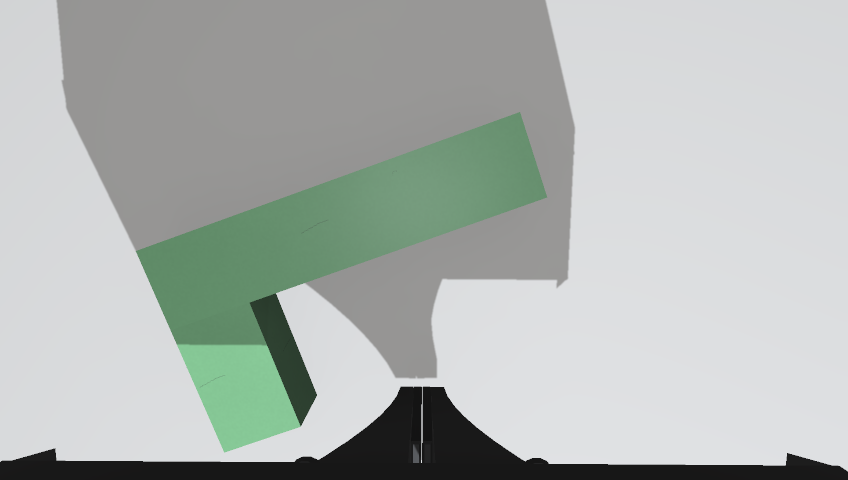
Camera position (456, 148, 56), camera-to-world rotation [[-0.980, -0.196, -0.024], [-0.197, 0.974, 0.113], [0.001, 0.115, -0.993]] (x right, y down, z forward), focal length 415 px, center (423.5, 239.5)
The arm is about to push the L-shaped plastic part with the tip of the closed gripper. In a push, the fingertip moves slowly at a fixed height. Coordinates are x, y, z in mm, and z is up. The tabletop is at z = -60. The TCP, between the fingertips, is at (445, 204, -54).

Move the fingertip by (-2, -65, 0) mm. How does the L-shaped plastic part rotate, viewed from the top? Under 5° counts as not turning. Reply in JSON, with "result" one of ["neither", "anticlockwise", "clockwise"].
{"result": "anticlockwise"}
